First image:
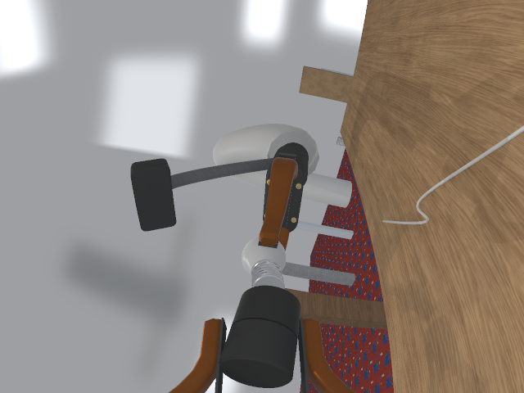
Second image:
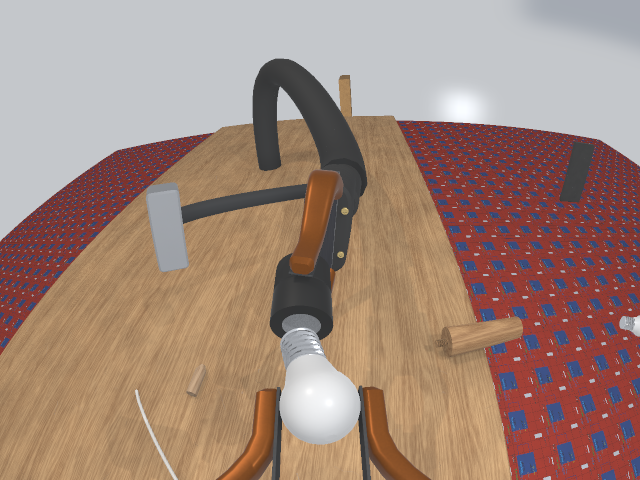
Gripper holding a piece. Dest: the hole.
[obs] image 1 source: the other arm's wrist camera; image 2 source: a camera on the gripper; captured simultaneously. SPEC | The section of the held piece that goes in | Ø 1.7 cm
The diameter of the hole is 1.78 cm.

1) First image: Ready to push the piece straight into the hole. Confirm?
Not yet. Tilt the piece's rear end 12 degrees to the right and 15 degrees nearer to the camera, pivoting on its leading end. Move the piece 0.27 cm to the right. Then slide it straight in.
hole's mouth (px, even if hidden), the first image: (270, 306)
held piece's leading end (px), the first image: (268, 289)
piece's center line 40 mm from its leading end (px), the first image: (263, 254)
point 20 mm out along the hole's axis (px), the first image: (276, 277)
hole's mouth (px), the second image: (301, 326)
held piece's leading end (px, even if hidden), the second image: (299, 341)
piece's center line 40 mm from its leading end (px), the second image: (323, 417)
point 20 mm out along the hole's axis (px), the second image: (300, 363)
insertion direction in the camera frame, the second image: [-0.02, -0.61, 0.79]
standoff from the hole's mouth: 1.04 cm
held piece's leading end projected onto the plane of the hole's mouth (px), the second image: (299, 322)
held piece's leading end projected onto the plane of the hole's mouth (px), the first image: (265, 304)
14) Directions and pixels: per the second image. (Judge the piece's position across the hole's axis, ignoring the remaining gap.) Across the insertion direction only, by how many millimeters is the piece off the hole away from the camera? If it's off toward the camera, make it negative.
-2.6 mm
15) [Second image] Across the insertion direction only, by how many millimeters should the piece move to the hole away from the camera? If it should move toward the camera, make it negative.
+2.6 mm
